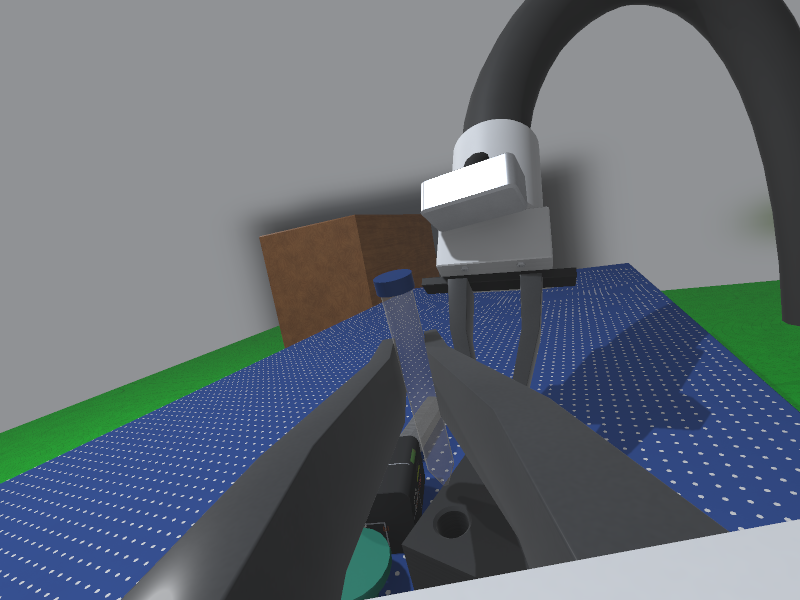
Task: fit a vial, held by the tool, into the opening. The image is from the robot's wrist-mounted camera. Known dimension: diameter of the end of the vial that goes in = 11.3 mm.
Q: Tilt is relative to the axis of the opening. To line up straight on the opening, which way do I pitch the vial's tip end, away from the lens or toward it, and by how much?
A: Toward the lens, 6°

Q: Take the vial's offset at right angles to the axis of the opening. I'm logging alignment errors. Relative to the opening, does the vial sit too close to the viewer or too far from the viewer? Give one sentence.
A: It sits too far from the viewer.
